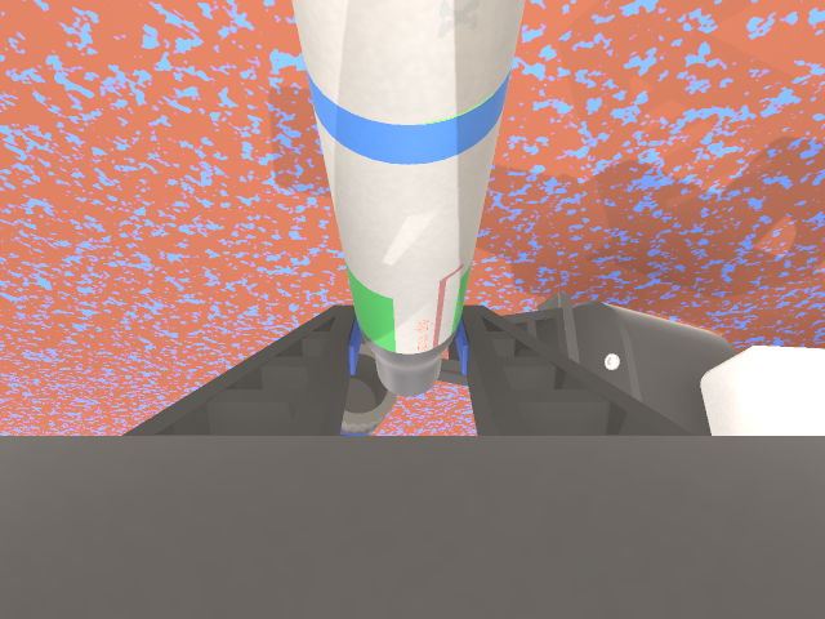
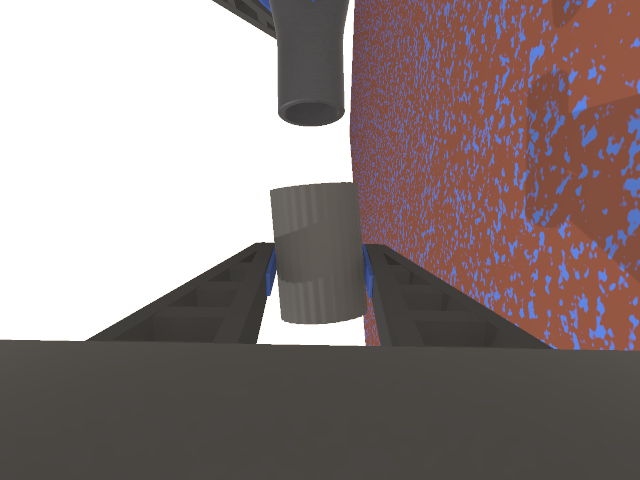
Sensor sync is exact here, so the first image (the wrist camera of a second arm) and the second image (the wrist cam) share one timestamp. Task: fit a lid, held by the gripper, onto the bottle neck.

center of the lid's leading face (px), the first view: [358, 383]
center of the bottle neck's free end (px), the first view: [408, 366]
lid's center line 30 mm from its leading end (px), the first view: [348, 406]
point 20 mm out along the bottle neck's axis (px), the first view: [408, 391]
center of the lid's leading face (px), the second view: [313, 187]
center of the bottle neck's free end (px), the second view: [311, 114]
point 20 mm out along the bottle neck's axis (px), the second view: [312, 206]
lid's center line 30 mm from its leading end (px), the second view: [324, 313]
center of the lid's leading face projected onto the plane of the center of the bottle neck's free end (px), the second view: [312, 135]
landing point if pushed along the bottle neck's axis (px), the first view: [353, 366]
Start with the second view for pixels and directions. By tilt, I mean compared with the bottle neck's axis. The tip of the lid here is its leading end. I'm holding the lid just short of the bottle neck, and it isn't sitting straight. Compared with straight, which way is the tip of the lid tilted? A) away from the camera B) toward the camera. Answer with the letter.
B
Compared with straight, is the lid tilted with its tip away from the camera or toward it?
It's tilted with its tip toward the camera.
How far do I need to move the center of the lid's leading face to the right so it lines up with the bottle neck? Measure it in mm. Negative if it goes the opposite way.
-0.2
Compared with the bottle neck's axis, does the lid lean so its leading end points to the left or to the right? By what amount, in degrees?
left, 4°
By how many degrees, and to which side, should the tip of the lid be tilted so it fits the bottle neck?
4° to the right
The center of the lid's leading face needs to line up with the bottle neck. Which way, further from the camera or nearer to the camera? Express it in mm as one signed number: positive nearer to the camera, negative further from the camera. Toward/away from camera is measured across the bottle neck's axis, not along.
12.3
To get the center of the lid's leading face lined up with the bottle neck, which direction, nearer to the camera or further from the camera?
nearer
